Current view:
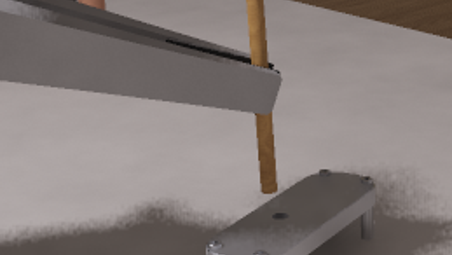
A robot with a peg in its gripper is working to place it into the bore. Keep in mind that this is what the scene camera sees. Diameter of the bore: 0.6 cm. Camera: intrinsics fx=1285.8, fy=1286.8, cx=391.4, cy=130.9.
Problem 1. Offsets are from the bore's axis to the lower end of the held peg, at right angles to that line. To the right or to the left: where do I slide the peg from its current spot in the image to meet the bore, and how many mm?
To the right, 3 mm
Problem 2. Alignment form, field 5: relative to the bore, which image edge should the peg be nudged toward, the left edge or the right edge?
Right edge
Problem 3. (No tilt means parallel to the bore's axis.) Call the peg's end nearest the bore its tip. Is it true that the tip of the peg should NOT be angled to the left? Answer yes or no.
no
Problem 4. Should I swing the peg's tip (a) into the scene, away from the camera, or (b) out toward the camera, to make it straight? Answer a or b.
a
